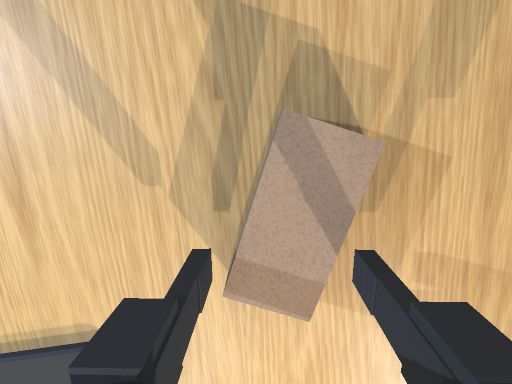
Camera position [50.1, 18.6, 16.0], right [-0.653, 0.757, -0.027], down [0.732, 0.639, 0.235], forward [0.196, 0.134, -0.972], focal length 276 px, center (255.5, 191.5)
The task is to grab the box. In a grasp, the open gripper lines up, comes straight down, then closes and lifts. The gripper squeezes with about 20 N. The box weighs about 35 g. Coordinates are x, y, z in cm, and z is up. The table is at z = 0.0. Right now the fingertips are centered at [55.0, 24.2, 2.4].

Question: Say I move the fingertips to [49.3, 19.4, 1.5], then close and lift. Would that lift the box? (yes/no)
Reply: no

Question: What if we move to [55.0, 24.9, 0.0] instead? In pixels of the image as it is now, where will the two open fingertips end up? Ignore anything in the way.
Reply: [227, 252] and [349, 253]
